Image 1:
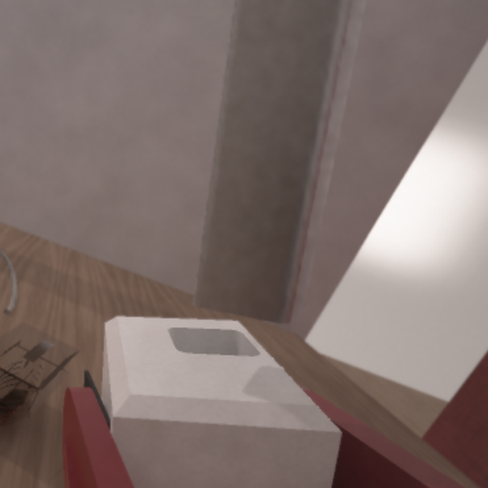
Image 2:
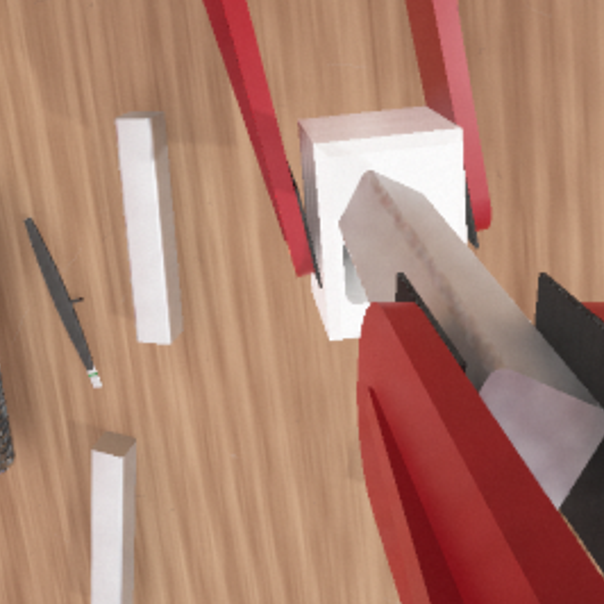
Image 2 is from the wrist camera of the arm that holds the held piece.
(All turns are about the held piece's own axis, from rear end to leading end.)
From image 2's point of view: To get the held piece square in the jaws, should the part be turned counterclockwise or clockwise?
counterclockwise
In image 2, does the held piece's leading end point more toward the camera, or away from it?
away
